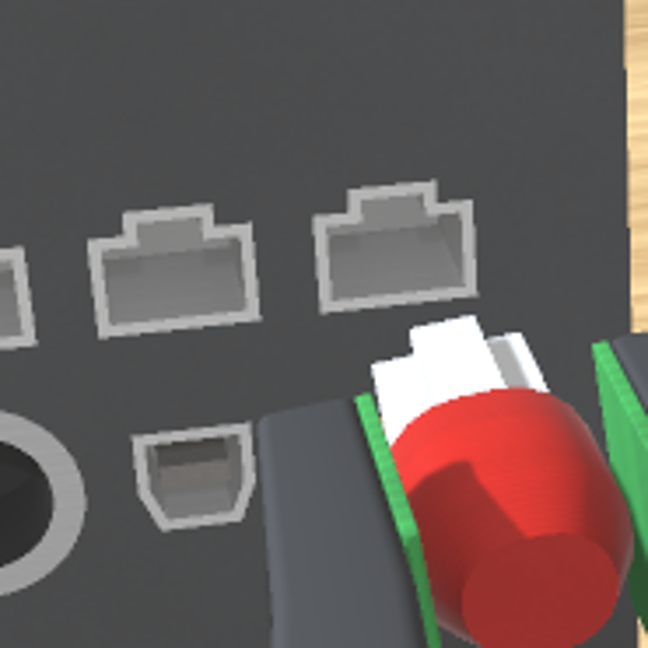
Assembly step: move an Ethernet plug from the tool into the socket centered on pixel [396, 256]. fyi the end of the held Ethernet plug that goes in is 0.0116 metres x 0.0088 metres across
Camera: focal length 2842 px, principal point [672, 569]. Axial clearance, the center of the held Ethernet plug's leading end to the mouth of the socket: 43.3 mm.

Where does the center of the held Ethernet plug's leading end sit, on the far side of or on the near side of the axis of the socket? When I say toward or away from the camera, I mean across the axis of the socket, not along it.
Near side
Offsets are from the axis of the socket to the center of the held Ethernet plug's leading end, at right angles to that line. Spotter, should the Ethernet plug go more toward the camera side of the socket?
No
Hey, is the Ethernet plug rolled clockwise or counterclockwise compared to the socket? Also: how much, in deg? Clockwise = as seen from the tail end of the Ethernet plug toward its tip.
Counterclockwise, 6°
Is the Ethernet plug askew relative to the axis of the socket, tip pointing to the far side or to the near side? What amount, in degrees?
Far side, 1°
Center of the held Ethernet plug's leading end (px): [452, 385]
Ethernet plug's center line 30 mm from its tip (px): [529, 568]
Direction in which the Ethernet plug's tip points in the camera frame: [-0.24, -0.47, 0.85]
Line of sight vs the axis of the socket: 25°
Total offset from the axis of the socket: 8.0 mm
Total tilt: 1°
